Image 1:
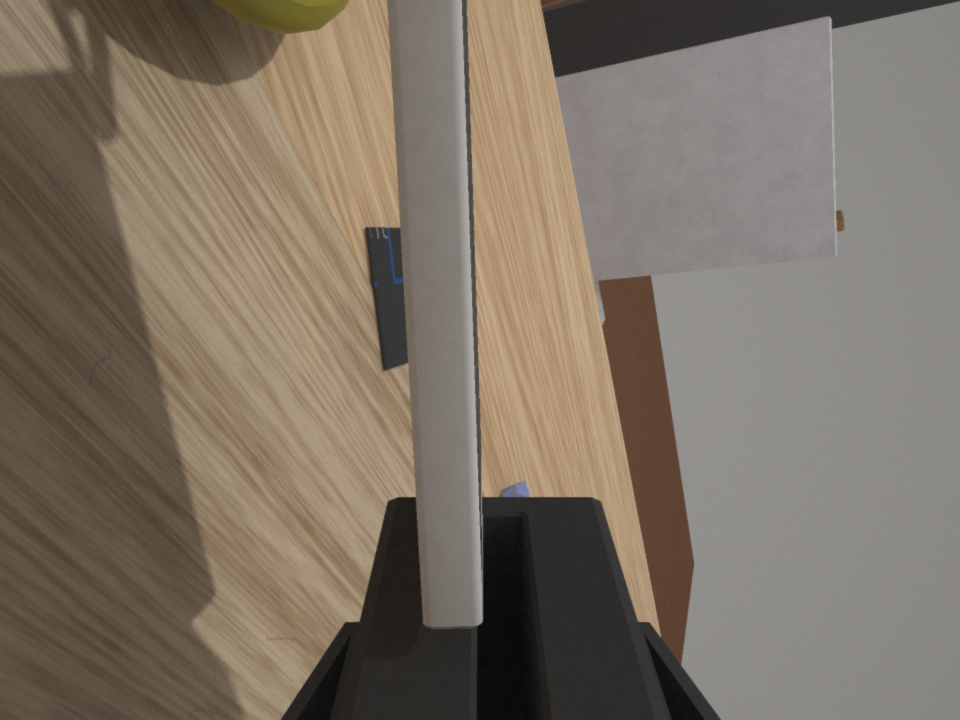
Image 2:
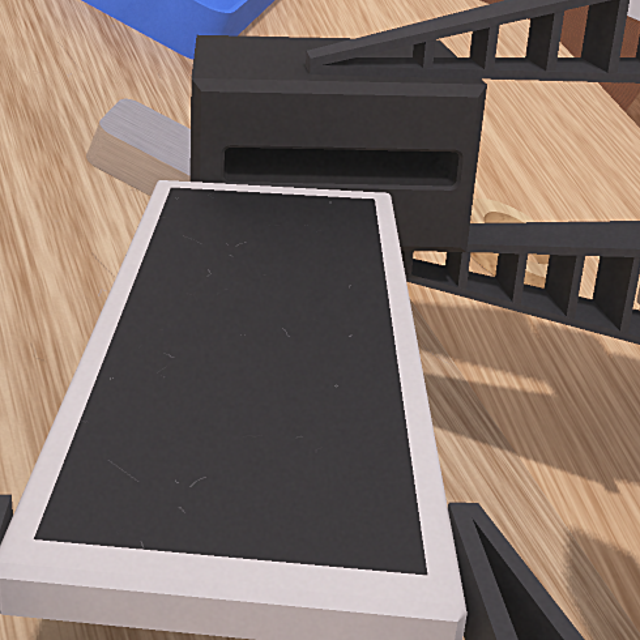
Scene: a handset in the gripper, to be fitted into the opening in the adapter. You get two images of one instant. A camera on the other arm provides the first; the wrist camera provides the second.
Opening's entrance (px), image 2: (341, 168)
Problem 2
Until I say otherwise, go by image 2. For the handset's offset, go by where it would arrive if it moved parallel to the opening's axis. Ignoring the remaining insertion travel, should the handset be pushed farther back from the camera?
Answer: No.
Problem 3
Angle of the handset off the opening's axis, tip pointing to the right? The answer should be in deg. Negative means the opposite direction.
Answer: 6
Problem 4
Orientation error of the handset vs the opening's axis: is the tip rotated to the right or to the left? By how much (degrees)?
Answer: 6 degrees right
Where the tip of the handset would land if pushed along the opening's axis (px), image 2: (271, 195)
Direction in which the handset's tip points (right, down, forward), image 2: [0.10, -0.37, 0.93]
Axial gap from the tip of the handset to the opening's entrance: 2.8 mm
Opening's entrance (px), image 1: (505, 612)
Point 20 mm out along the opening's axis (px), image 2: (353, 200)
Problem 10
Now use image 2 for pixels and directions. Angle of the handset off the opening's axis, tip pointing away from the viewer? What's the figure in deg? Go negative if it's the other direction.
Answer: 0
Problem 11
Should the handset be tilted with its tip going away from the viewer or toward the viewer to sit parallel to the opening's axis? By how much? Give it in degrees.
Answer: 0 degrees
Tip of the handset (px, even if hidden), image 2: (272, 200)
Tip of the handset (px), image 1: (459, 534)
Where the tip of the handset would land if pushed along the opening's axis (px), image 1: (459, 548)
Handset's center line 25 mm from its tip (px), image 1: (453, 391)
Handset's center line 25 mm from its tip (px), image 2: (266, 248)
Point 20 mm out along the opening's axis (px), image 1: (507, 493)
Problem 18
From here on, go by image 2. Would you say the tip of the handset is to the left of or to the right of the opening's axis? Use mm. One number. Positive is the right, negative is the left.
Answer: -17.3
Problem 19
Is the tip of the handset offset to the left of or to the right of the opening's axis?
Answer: Left
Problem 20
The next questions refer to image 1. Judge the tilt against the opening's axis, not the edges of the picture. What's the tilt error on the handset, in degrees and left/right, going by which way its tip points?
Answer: 2° right
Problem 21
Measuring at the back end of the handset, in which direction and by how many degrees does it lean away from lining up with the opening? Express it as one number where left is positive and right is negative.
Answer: +2°
